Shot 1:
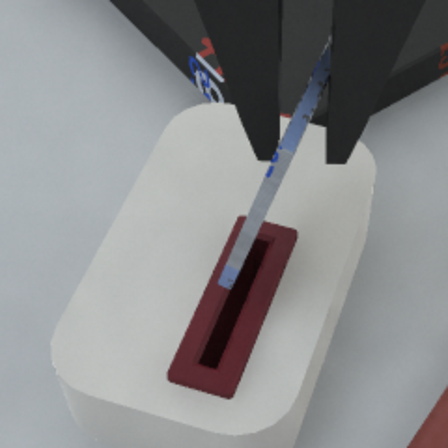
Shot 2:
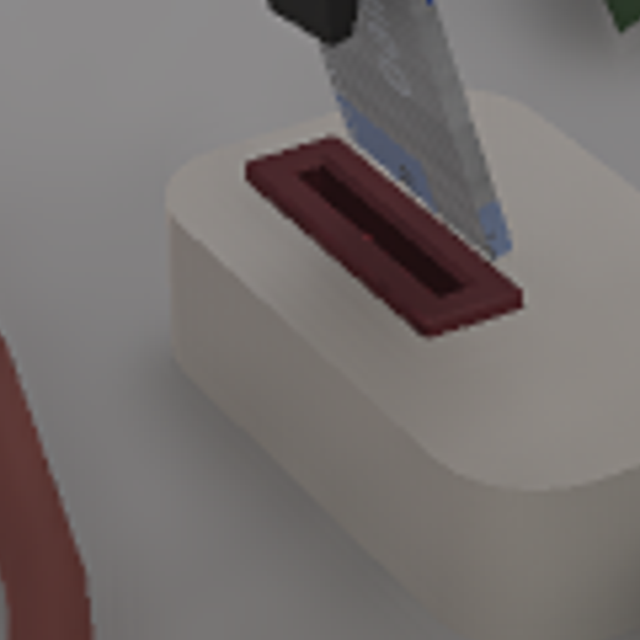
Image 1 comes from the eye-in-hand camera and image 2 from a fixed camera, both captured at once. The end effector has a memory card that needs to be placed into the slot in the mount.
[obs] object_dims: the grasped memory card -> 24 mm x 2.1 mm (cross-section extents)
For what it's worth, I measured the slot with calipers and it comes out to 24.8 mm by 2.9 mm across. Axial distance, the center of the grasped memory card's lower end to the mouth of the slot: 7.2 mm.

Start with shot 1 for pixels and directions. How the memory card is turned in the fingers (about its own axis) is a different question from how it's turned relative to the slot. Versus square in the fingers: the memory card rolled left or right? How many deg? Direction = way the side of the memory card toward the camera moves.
17° left

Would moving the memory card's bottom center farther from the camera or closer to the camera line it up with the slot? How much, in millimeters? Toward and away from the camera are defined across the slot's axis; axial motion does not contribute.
8 mm closer

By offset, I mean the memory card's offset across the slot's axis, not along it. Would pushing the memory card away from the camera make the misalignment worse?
Yes

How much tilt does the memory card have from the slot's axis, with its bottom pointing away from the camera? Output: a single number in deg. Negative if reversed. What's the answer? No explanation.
6

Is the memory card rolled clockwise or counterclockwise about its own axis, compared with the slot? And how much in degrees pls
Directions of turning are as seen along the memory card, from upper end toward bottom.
1° clockwise

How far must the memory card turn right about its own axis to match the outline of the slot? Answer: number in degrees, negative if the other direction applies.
1

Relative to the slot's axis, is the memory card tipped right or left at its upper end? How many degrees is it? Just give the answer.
15° right

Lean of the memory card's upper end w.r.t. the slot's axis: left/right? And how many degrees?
15° right
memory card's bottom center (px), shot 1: [252, 226]
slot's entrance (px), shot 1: [235, 297]
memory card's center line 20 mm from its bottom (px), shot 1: [290, 143]
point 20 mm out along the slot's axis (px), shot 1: [231, 210]
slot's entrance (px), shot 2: [379, 223]
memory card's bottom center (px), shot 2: [430, 193]
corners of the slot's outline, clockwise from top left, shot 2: [294, 167], [322, 158], [468, 282], [440, 291]
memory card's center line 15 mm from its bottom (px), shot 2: [385, 57]
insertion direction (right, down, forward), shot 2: [0.05, 0.91, 0.40]
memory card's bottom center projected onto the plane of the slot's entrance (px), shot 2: [431, 265]
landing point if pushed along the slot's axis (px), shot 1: [252, 255]

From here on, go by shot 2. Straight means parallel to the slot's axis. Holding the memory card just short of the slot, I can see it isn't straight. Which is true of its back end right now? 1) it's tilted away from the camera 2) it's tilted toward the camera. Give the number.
2

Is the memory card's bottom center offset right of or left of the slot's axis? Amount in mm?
4 mm right

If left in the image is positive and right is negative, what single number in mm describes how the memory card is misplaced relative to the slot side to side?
-4 mm
